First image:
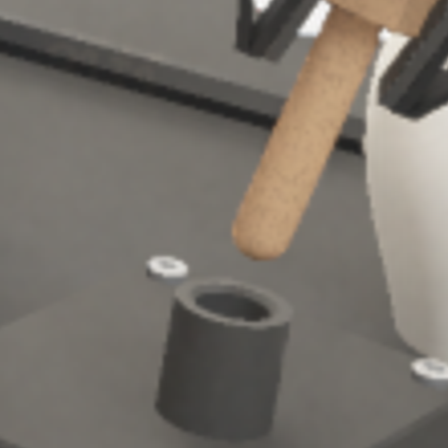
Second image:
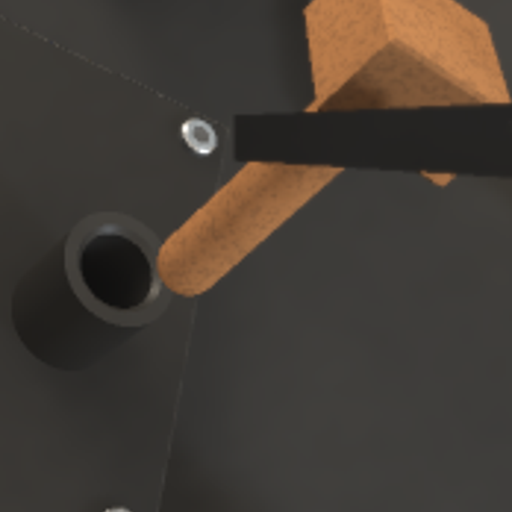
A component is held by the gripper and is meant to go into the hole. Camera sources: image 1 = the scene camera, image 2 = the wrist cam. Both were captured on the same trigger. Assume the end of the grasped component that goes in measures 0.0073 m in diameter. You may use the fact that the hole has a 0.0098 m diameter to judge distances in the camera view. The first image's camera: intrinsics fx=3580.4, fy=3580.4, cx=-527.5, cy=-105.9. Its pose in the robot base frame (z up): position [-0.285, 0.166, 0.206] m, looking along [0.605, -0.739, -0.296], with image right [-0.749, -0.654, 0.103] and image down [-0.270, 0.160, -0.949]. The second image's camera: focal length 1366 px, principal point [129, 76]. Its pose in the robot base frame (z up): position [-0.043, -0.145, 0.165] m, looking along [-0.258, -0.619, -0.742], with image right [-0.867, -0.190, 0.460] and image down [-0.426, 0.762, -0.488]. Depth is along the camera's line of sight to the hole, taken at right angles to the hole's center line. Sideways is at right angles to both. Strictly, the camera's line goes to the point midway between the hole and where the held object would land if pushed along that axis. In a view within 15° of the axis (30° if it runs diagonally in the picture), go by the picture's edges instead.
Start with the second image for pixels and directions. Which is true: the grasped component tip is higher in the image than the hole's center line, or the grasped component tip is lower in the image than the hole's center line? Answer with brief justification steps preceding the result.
Tip at [169, 280], hole at [120, 268]
Gap along the axis ≈ 8.4 mm
Pushed straight in, it lands at [136, 306]
Its miss has a component of 40.3 px down in the image
Scale that way ≈ 8.32 px/mm
Offset = 40.3 / 8.32 = 4.8 mm
Answer: Lower
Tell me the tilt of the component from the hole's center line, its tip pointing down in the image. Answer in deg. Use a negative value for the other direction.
3
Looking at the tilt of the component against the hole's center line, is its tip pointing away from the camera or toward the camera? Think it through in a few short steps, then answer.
Tip at [169, 280]
30 mm back along its center line: [343, 122]
If it were straight, that would be at [315, 167]
The difference has a component of 60.6 px away from the camera
At about 6.78 px/mm, that's 60.6 / 6.78 = 8.9 mm
Its back end leans asin(8.9 / 30) = 17° that way, so its tip points toward the camera
Answer: Toward
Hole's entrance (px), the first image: [233, 302]
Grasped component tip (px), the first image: [250, 257]
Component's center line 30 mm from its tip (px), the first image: [346, 41]
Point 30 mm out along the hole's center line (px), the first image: [273, 84]
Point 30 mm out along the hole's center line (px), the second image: [249, 158]
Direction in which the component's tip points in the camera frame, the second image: [-0.59, 0.63, 0.50]
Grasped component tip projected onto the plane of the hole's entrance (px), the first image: [239, 318]
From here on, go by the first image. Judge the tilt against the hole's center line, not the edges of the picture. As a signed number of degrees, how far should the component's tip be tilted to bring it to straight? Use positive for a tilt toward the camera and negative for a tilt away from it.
-12°
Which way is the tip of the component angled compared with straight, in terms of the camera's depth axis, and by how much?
Toward the camera, 12°
